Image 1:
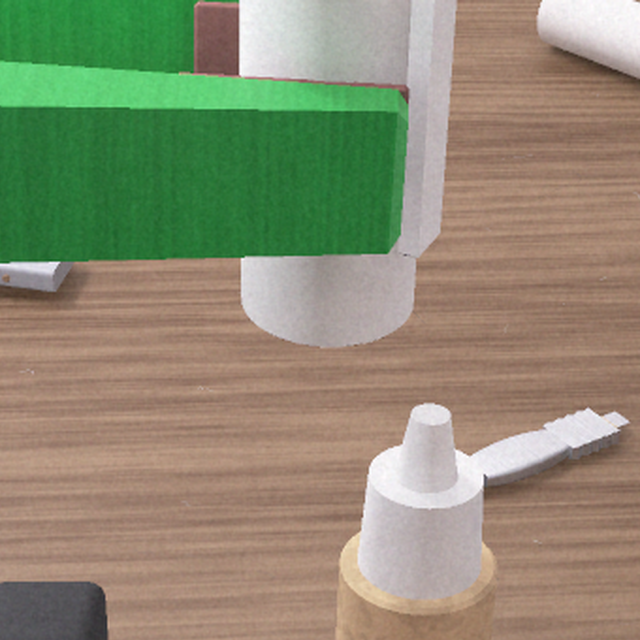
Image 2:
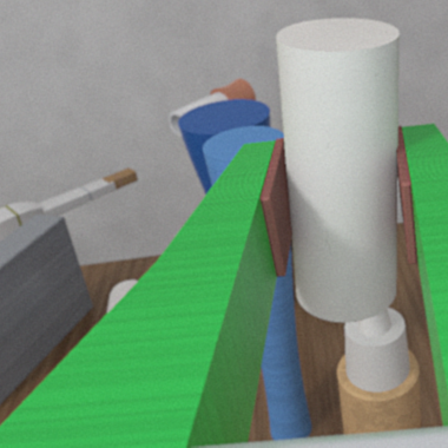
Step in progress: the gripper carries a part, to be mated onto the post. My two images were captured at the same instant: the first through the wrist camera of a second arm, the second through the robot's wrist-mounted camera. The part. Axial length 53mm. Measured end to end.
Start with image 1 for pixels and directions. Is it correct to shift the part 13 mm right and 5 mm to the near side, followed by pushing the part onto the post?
Not yet. Swing the part's rear end 3 degrees to the far side, pivoting on its bottom. Then make that move, and slide it straight on.
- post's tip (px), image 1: (431, 414)
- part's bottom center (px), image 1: (327, 300)
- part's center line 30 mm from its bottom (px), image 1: (334, 63)
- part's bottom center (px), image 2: (346, 289)
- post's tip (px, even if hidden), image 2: (372, 295)
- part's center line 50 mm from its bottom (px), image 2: (338, 49)
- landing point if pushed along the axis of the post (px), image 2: (350, 335)
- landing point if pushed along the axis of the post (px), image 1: (324, 387)
